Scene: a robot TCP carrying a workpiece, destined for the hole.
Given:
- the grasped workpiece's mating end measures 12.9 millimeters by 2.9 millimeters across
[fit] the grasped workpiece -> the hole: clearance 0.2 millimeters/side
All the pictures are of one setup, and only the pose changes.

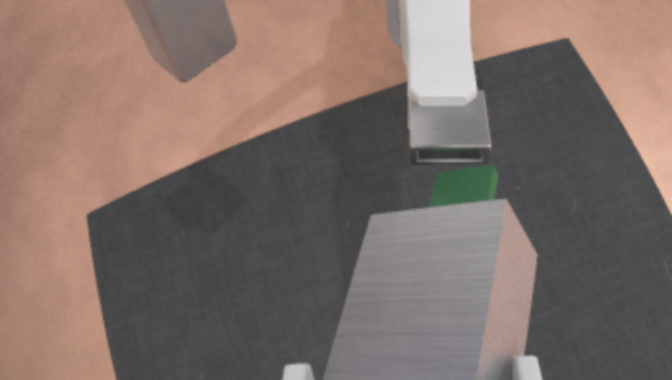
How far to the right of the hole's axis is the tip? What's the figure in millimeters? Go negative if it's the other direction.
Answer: +3.3

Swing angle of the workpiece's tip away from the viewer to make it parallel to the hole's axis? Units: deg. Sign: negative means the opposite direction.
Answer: -2.3

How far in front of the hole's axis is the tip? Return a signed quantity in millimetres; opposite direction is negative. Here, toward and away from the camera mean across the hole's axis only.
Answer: -2.6
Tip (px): (467, 172)
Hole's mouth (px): (450, 156)
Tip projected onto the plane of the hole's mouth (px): (466, 162)
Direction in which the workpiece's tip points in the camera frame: [0.22, -0.89, 0.40]
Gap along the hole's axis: 2.7 mm

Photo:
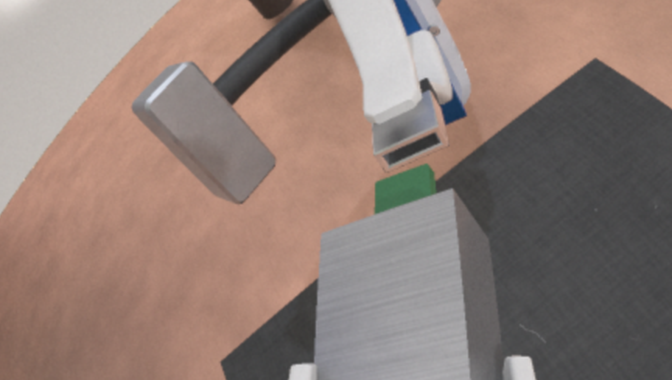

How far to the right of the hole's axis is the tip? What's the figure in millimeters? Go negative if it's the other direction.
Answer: -2.3

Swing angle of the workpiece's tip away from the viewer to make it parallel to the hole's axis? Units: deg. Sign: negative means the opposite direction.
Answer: +11.4

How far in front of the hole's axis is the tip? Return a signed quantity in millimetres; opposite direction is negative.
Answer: +0.3
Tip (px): (404, 175)
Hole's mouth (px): (411, 150)
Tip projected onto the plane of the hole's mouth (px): (401, 150)
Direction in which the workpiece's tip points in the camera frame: [-0.03, -0.89, 0.46]
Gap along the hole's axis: 9.4 mm

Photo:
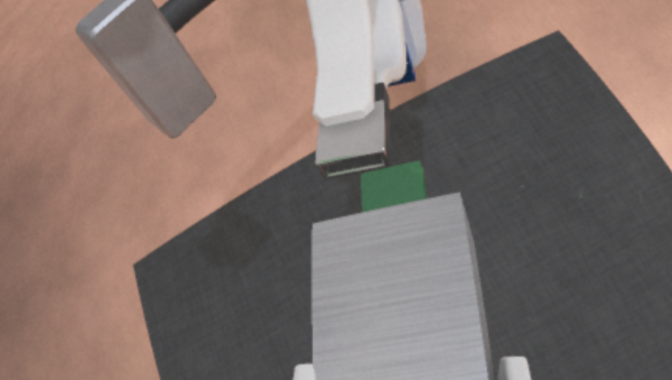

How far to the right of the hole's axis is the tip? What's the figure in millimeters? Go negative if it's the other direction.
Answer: +8.5

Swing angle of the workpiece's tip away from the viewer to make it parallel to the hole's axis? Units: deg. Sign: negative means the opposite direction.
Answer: +1.2

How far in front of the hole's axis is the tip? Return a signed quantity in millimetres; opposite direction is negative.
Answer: +7.3
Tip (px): (391, 170)
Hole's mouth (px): (353, 165)
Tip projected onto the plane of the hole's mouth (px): (391, 144)
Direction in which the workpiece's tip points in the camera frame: [-0.08, -0.90, 0.42]
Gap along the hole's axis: 7.6 mm

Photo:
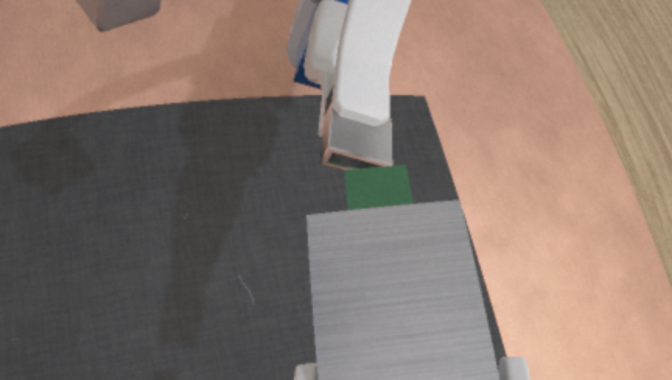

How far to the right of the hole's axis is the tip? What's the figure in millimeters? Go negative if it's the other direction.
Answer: +4.3

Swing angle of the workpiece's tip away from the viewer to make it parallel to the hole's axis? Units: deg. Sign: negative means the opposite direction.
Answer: +2.5

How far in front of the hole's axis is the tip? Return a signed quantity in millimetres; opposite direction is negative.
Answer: +11.9
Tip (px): (375, 171)
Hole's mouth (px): (356, 164)
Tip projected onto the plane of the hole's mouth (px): (375, 130)
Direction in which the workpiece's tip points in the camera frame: [-0.14, -0.90, 0.41]
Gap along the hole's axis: 12.3 mm

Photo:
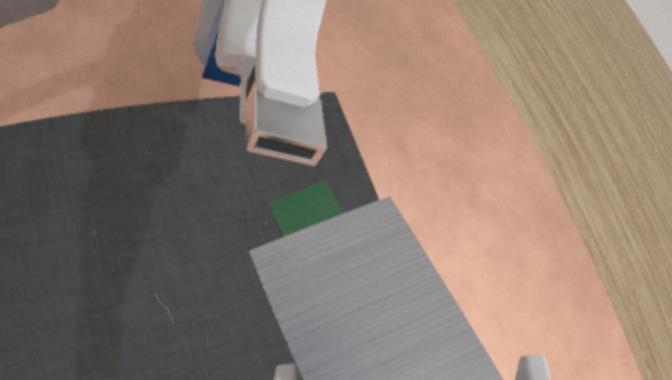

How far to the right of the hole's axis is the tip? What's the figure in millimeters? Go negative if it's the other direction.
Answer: +1.6

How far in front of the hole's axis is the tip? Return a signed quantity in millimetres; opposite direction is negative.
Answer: -5.4
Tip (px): (297, 195)
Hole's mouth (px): (286, 149)
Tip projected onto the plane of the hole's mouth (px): (295, 165)
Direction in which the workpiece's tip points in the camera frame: [-0.45, -0.79, 0.41]
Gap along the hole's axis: 8.6 mm

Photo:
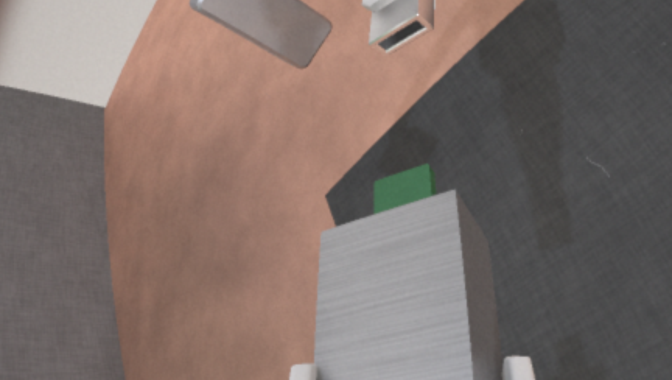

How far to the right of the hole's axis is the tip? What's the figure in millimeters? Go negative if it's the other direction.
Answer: +2.1

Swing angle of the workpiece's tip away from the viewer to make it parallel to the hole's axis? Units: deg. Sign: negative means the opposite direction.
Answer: -9.6

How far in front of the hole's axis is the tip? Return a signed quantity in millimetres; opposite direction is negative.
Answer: -2.3
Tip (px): (404, 175)
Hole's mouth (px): (400, 36)
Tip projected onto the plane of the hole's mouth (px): (408, 43)
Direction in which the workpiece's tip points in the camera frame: [-0.03, -0.89, 0.46]
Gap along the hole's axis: 40.2 mm

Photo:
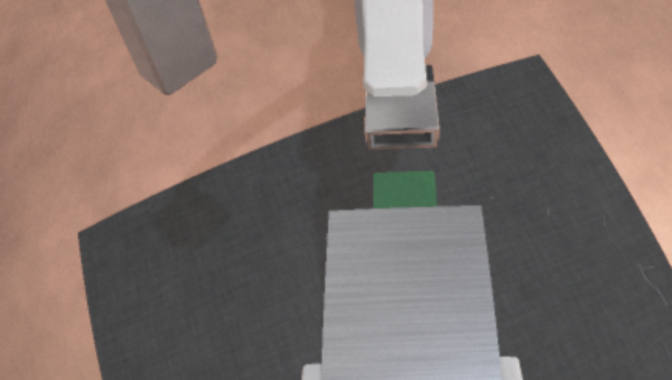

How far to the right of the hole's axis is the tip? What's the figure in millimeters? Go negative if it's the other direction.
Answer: 0.0

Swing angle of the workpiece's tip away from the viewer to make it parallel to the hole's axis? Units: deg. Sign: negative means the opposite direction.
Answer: 0.0

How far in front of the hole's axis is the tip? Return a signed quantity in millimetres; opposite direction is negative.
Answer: 0.0
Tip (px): (403, 175)
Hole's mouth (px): (402, 139)
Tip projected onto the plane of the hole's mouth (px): (402, 139)
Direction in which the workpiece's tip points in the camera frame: [-0.03, -0.89, 0.46]
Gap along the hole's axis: 10.9 mm
